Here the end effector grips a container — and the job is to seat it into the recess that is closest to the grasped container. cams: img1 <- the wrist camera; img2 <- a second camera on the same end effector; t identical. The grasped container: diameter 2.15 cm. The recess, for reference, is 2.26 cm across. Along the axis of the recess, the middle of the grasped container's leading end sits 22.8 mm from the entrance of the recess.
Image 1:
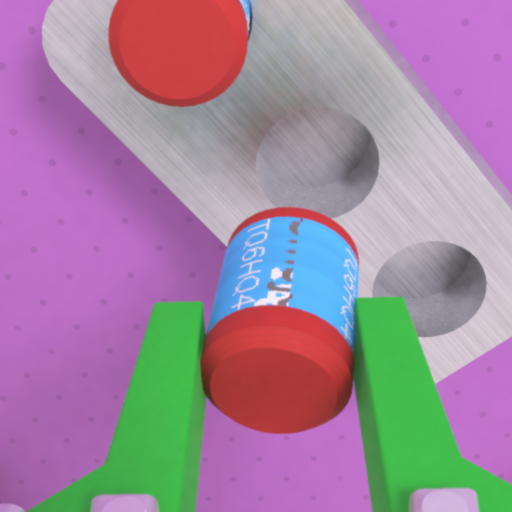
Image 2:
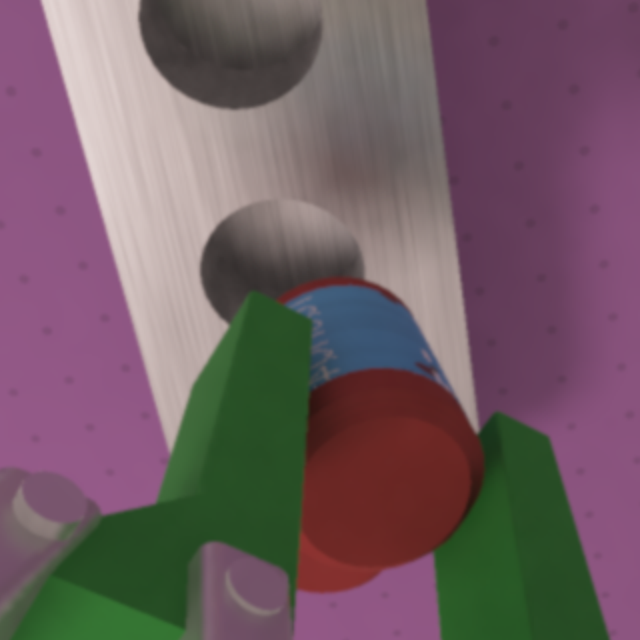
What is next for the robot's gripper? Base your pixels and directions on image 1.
Tilt the container's rear end 7.6° right and 9.1° toward the camera, pivoting on its leading end. Shift the container 5.5 mm right and 4.8 mm toward the camera. Then guide it straight in.
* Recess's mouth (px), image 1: (317,165)
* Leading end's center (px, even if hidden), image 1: (293,252)
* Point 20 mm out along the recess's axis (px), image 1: (323,216)
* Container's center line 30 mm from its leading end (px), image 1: (273,391)
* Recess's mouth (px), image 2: (282,273)
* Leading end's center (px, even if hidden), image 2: (331,352)
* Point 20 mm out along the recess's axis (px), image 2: (274,352)
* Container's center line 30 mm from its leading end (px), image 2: (383,492)
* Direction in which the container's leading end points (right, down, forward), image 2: [-0.18, -0.42, 0.89]
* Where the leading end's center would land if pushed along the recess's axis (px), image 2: (333,261)
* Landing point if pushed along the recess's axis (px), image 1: (290,191)
